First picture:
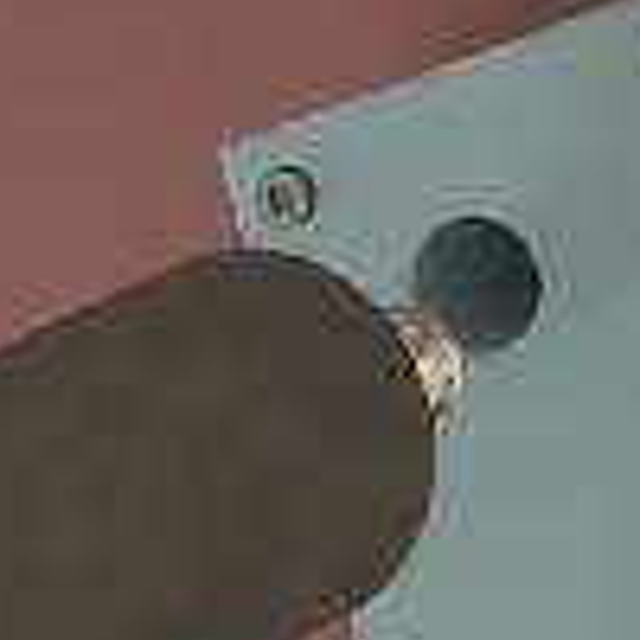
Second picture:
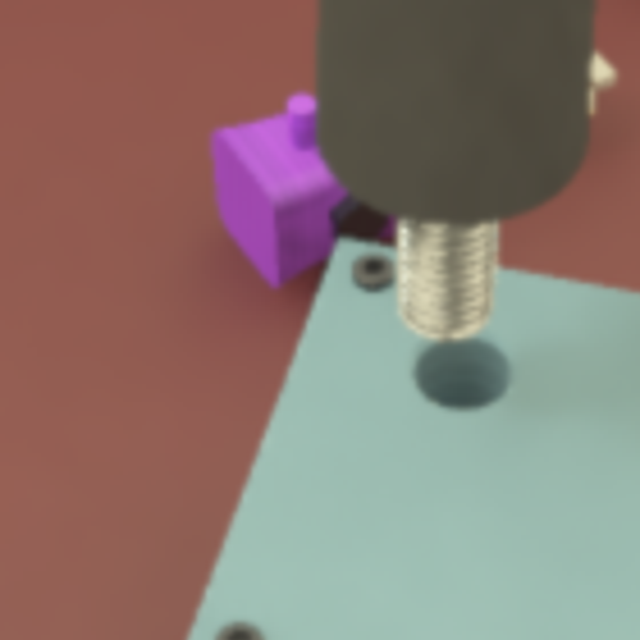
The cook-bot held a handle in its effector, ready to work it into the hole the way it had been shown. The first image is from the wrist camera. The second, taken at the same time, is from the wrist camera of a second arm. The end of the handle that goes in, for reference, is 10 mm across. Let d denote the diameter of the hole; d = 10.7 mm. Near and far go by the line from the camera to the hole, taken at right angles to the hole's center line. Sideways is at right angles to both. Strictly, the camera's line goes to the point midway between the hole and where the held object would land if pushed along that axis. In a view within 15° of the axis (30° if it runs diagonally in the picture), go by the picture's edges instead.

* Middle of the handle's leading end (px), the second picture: x=445, y=308
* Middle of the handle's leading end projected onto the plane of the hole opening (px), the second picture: x=443, y=387
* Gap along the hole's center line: 11.9 mm
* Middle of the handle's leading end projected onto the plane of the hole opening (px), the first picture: x=467, y=333
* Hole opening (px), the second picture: x=463, y=368
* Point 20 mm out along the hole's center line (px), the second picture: x=468, y=229
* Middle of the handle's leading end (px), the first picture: x=403, y=367
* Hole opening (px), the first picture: x=472, y=287
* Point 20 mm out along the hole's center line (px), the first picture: x=359, y=342
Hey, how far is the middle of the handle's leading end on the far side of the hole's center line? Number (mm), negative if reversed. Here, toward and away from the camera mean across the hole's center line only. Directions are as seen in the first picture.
1.9
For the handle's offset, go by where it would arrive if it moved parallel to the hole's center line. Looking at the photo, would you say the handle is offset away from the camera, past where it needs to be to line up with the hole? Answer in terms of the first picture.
Yes
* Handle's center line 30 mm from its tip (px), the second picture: x=453, y=71
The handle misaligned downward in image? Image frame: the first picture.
Yes
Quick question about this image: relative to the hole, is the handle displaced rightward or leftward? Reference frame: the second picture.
It's displaced leftward.
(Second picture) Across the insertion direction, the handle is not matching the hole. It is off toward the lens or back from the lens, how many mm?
Toward the lens, 2.9 mm.
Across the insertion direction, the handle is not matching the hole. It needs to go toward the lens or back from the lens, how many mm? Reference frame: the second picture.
Back from the lens, 2.9 mm.
